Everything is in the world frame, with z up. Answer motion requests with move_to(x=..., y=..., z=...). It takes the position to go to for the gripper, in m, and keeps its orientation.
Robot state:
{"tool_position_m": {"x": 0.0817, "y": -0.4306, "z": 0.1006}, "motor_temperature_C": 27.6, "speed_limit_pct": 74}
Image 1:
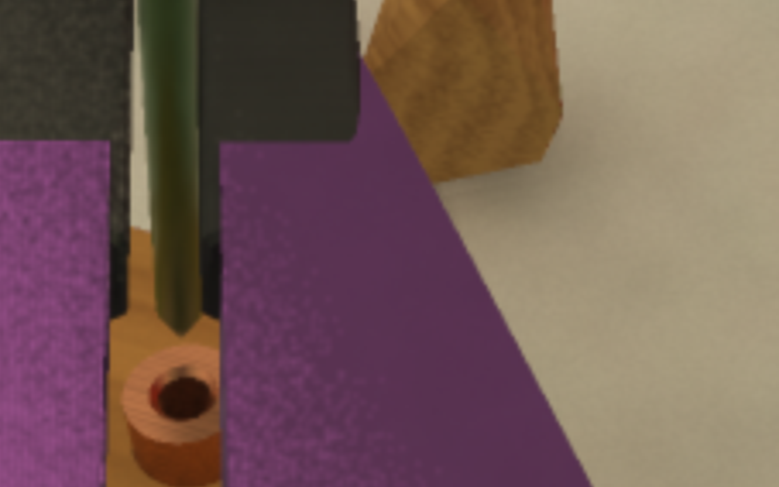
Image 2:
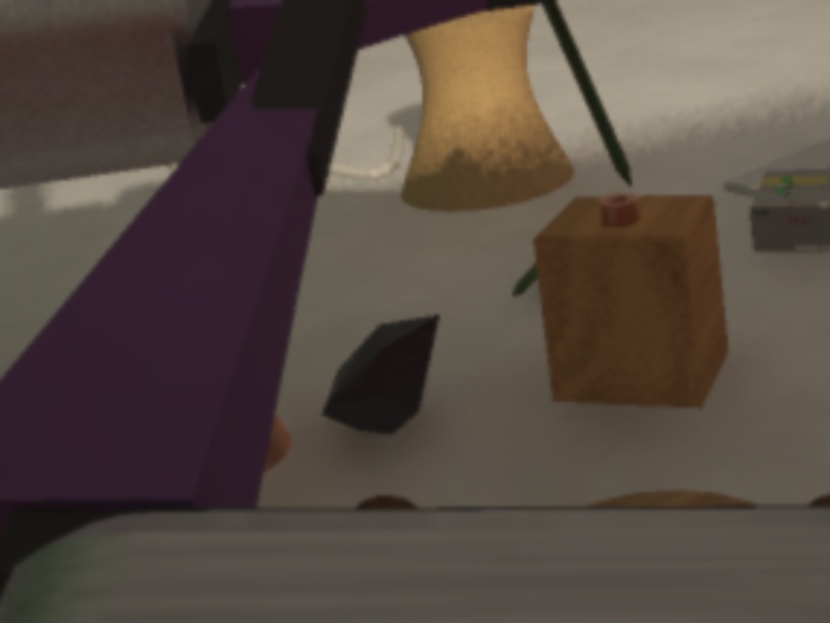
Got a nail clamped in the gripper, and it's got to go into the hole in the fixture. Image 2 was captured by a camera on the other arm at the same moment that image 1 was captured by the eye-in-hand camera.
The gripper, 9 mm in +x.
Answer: move_to(x=0.0907, y=-0.4306, z=0.1006)
